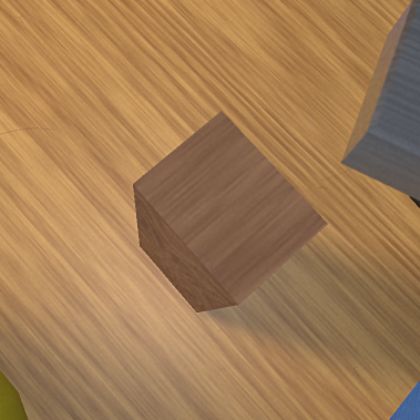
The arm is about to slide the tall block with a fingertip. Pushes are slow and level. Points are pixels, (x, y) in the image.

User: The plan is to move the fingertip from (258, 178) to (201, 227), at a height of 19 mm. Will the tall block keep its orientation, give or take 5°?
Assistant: No
